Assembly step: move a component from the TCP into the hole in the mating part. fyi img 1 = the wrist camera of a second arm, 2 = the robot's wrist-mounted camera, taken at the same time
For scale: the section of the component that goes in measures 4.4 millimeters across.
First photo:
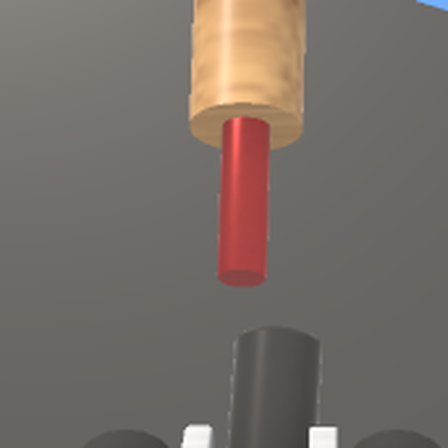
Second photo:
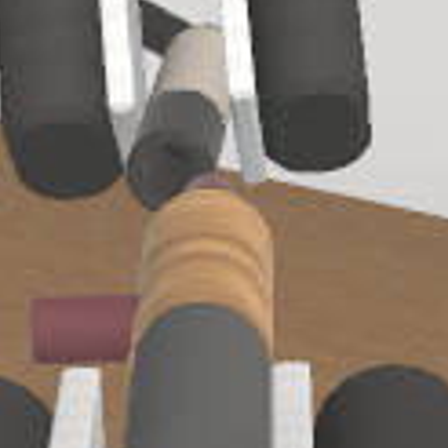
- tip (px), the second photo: (210, 198)
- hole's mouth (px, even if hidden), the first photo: (279, 339)
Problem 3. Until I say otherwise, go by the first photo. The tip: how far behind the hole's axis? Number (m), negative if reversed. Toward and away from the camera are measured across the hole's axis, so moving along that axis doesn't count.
0.0012
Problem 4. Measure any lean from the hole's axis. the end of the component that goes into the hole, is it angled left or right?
right
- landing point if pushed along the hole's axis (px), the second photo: (214, 180)
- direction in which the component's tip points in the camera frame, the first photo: [-0.02, 0.96, -0.28]
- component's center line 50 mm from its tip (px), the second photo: (198, 408)
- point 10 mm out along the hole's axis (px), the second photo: (160, 204)
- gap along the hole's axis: 0.0057 m
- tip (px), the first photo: (241, 278)
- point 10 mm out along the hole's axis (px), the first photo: (286, 231)
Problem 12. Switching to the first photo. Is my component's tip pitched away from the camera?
No.
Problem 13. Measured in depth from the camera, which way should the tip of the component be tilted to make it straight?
Away from the camera
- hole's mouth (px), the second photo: (169, 173)
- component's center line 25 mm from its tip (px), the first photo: (249, 21)
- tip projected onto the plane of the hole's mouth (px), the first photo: (237, 340)
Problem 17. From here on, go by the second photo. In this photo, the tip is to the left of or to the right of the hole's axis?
right
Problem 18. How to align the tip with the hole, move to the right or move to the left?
left
